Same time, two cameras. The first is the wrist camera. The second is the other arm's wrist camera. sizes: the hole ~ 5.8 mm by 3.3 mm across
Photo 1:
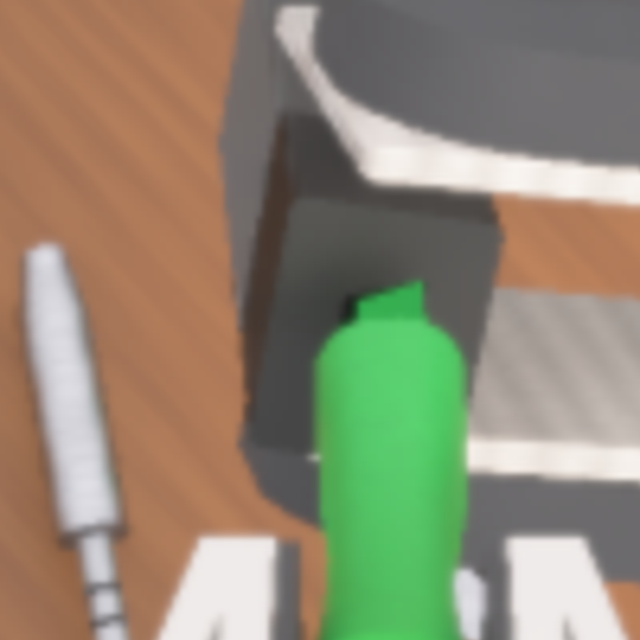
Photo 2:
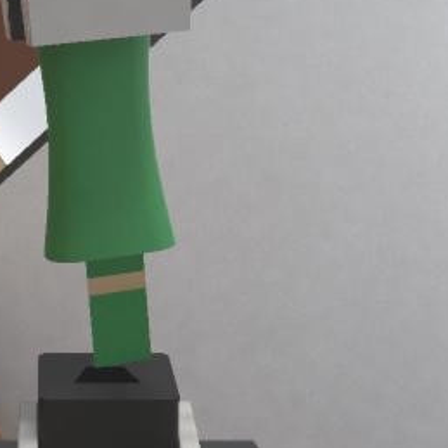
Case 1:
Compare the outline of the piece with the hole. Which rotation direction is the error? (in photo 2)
Counterclockwise
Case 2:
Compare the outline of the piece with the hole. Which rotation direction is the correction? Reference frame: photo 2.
Clockwise
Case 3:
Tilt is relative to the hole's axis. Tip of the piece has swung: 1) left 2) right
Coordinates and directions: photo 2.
2
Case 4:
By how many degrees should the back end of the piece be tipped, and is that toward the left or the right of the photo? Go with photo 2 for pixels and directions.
5°, toward the right.
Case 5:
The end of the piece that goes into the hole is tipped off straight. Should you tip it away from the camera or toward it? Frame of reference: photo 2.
away
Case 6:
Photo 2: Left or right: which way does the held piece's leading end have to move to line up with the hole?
Left
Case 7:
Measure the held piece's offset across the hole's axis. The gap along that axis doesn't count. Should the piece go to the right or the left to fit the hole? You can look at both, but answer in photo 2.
It should go to the left.
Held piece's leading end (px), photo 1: (391, 331)
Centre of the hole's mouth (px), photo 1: (375, 337)
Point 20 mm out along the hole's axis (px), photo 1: (414, 542)
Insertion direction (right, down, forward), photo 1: [-0.08, -0.43, 0.90]
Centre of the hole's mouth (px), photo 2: (106, 375)
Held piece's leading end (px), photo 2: (119, 358)
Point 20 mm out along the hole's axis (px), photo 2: (109, 149)
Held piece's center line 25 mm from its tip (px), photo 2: (94, 69)
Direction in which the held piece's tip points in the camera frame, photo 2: [0.09, 0.99, 0.14]
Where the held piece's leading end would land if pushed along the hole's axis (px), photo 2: (118, 376)
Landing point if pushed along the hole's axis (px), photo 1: (388, 315)
